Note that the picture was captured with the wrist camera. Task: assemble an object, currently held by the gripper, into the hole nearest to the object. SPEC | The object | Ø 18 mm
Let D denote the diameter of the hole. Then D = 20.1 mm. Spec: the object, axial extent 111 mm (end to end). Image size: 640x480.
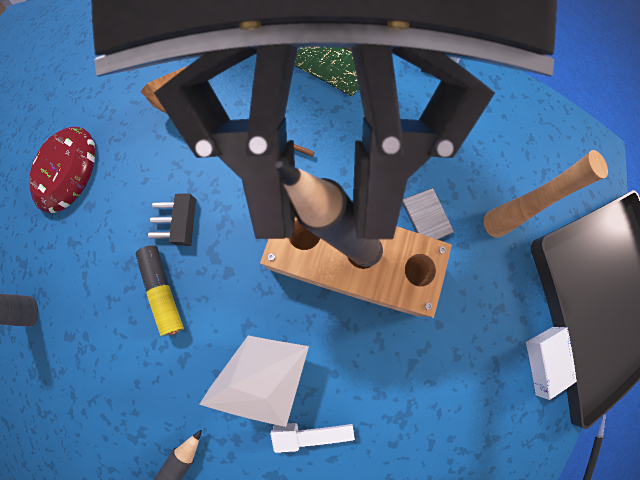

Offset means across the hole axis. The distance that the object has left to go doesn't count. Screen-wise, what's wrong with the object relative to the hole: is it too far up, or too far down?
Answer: It's too far down on the screen.
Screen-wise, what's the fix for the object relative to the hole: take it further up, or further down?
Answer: Take it further up on the screen.
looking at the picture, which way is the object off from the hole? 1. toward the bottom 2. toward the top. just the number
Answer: 1
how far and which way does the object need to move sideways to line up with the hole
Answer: 1.0 mm left
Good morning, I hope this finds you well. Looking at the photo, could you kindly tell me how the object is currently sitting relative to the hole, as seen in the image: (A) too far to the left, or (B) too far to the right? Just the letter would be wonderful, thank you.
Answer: B
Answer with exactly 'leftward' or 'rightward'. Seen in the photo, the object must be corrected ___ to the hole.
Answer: leftward
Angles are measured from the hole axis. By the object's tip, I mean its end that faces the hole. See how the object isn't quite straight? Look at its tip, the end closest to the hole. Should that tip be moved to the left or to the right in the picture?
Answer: Left
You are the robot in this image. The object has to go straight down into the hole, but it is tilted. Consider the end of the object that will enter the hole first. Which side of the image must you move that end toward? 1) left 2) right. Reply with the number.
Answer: 1
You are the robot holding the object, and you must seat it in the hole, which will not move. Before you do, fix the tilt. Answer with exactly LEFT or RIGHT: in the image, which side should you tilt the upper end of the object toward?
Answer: RIGHT
